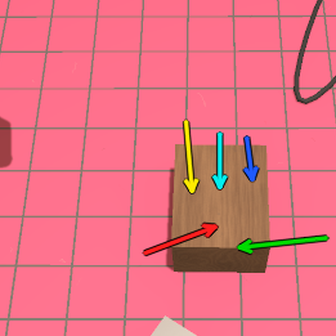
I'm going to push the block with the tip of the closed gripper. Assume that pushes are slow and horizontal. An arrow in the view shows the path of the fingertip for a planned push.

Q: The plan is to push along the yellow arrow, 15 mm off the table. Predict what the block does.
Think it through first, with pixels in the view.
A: The push goes from (186, 121) to (192, 190).
In the view, it goes mostly down.
The center of mass is at (220, 208).
The push's line passes left of the center of mass.
Pushing down, left of the center of mass, turns it counterclockwise.
Answer: It slides, and turns counterclockwise by about 30° (seen from above).
